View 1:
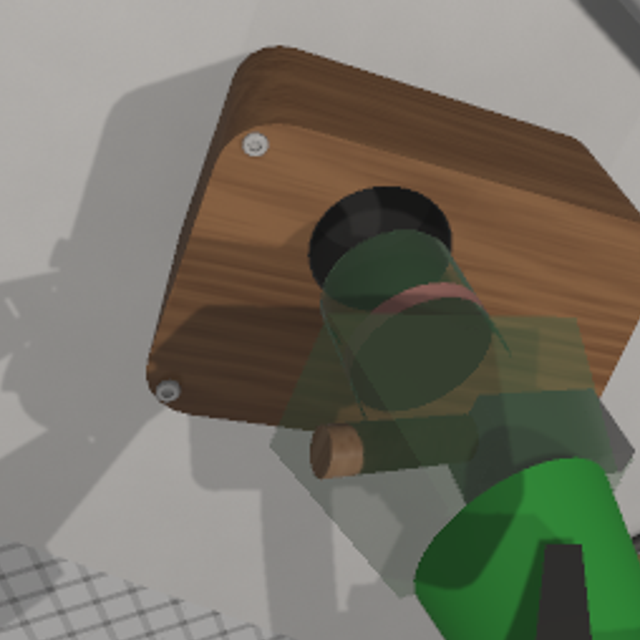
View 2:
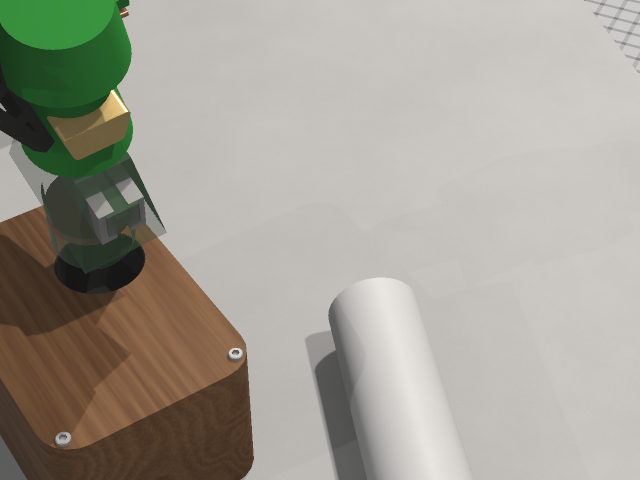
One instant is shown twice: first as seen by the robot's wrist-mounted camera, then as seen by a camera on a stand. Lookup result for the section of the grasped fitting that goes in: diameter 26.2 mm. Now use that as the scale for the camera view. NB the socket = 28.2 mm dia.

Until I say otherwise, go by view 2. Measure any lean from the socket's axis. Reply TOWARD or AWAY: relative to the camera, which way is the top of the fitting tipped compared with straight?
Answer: TOWARD
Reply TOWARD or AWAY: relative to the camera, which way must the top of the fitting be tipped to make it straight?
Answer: AWAY
